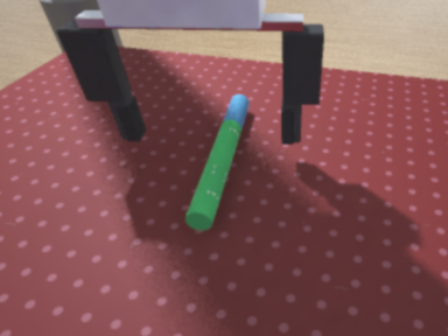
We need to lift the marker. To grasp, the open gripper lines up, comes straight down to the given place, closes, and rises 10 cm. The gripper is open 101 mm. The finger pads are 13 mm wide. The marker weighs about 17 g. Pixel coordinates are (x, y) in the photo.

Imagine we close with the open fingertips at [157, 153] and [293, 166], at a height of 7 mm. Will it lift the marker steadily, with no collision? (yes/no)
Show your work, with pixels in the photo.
Way in: clear.
The fingers overlap it by 9 mm from their tips.
Width at the pads: 16 mm
Once gripped, the pads press on it head-on.
Weight: about 17 g
Center of mass: [223, 150], 10 mm horizontally from the middle of where it's gripped
The pads can hold that.
Answer: yes
